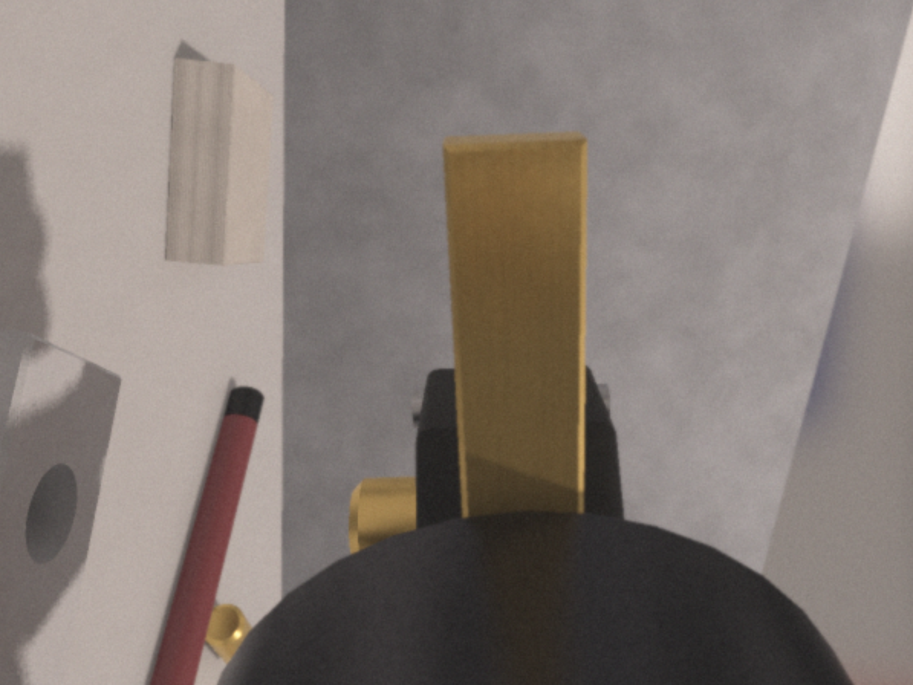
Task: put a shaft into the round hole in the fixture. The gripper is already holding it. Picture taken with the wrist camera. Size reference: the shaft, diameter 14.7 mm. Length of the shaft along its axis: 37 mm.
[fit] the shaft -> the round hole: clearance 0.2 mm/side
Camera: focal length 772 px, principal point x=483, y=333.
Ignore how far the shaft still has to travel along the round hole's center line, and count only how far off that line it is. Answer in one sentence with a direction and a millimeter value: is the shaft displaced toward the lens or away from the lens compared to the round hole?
It is displaced 1.1 mm away from the lens.
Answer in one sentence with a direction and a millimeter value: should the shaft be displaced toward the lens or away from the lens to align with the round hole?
It should be displaced 1.1 mm toward the lens.
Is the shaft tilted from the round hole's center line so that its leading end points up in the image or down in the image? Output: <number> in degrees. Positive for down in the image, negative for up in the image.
6
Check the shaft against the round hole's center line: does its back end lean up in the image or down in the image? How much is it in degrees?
Up, 6°
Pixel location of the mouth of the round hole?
x=53, y=513
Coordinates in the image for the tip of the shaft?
x=355, y=525
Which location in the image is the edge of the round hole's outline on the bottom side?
x=42, y=564
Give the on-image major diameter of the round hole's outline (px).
103 px
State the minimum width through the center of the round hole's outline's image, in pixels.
46 px
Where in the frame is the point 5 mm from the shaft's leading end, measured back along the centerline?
x=387, y=524
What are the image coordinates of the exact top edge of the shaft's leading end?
x=355, y=488
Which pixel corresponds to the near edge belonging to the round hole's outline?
x=28, y=511
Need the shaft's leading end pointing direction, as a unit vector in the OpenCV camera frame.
[-1.00, 0.04, 0.00]
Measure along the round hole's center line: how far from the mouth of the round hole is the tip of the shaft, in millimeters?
46.0 mm
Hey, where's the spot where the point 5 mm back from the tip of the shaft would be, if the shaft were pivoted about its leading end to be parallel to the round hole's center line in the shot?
x=387, y=528
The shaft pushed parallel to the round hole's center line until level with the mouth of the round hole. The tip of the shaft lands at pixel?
x=58, y=502
